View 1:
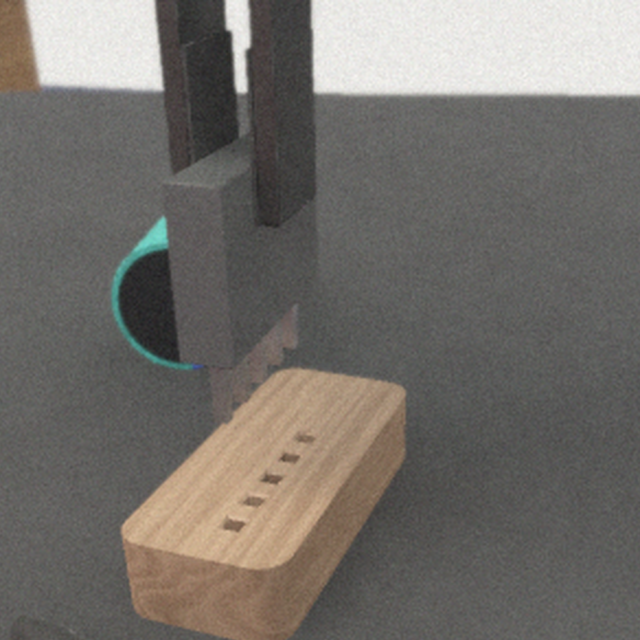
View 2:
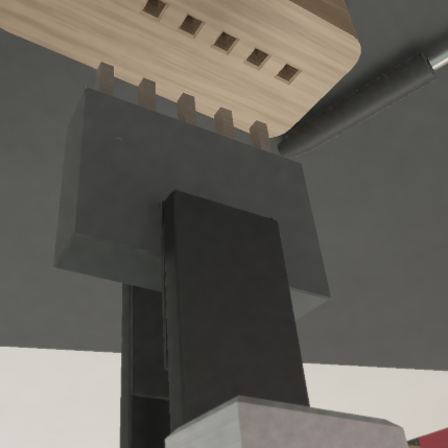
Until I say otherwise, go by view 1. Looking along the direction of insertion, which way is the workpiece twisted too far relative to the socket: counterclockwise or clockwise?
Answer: counterclockwise

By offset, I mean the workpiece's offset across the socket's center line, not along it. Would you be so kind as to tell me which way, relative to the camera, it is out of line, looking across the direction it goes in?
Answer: Away from the camera

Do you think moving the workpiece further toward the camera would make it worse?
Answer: No

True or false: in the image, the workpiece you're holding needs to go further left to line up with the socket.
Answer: False

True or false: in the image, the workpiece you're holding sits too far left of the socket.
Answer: True
